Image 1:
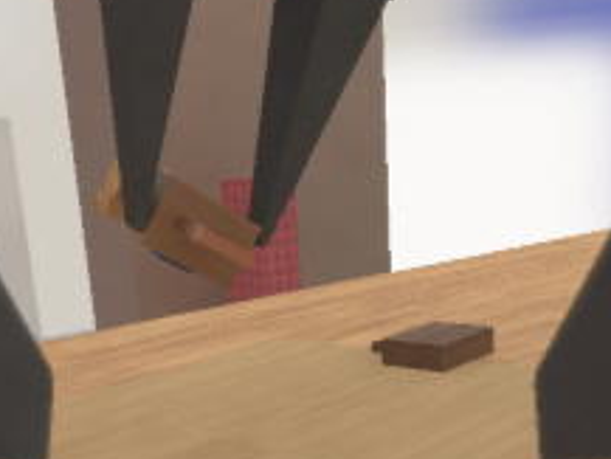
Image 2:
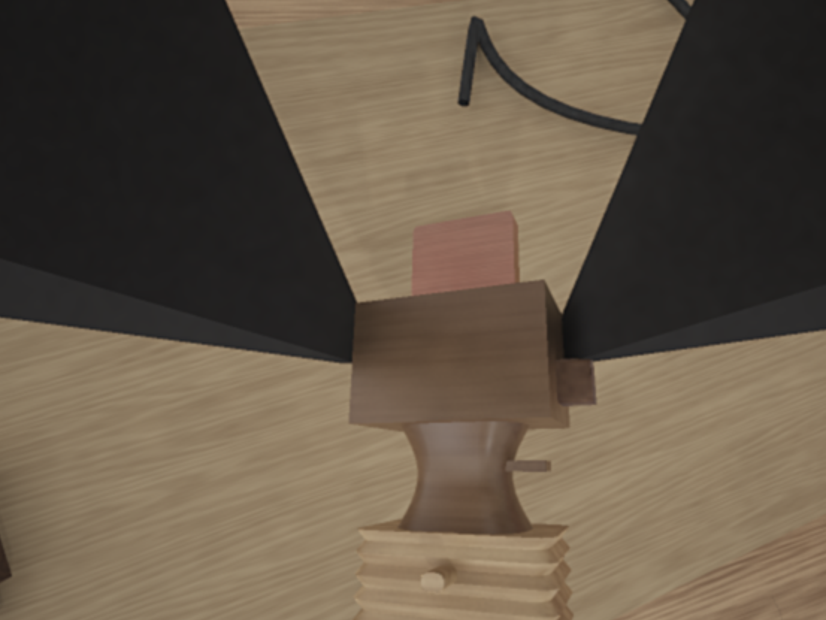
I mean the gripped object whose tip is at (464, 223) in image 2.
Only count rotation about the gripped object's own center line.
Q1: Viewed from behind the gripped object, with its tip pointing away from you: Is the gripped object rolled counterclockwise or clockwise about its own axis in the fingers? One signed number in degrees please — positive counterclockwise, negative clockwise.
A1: 19

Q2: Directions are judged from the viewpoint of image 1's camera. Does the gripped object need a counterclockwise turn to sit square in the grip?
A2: yes

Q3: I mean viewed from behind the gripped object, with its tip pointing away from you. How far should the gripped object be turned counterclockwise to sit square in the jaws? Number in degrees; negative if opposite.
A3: -19
